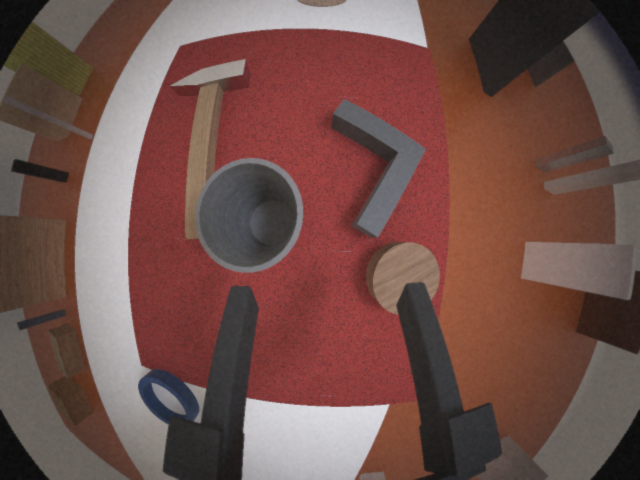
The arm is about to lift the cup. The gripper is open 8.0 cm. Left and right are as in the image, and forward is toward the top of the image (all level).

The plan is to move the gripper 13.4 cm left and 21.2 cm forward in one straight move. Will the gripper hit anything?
No.

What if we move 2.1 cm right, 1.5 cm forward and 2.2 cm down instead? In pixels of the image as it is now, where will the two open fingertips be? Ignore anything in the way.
(296, 265) and (416, 262)

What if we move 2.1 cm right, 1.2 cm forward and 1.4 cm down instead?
(295, 271) and (422, 267)
